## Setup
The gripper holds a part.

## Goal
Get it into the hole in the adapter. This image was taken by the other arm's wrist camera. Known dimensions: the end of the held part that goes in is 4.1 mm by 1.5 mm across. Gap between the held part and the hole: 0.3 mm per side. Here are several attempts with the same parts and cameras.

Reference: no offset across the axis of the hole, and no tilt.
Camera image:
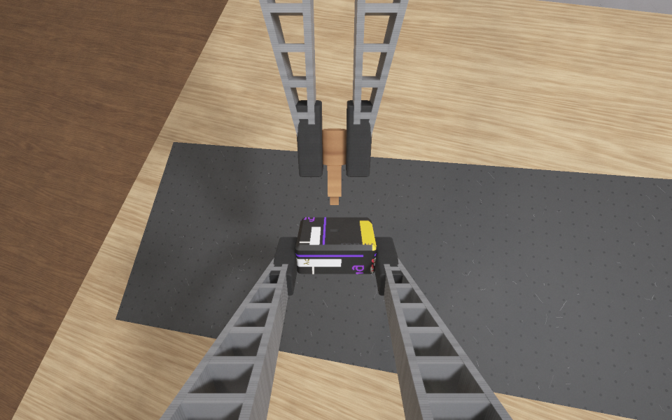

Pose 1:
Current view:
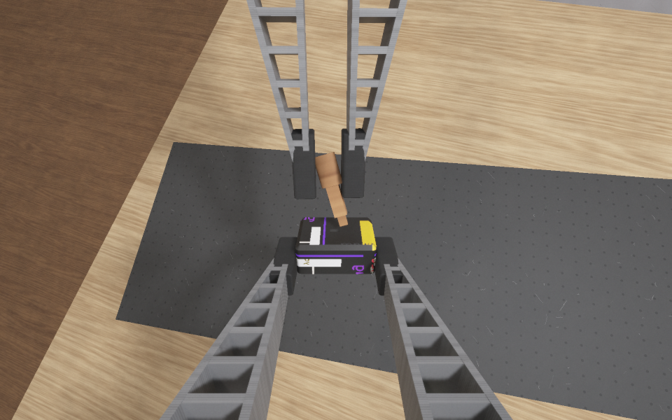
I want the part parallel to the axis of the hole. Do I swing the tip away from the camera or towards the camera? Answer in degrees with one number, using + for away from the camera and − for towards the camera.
17

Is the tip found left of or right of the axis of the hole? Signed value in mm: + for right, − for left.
4.7

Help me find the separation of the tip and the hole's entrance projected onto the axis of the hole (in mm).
3.5

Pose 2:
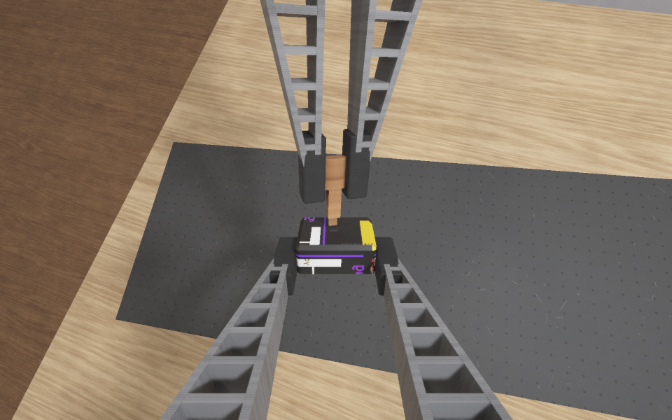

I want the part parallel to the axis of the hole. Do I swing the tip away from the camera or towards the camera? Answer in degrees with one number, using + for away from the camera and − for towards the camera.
0

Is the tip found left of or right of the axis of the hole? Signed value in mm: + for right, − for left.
-1.0

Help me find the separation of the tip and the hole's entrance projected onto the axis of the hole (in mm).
2.0
